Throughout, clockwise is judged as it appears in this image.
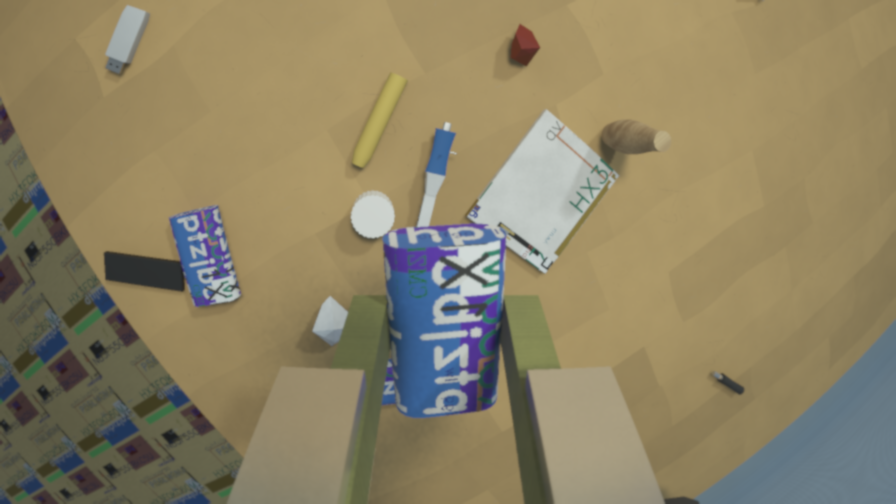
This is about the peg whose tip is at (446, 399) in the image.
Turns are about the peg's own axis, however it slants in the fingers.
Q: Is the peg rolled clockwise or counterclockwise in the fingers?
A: counterclockwise
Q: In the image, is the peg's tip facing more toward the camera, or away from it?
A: away
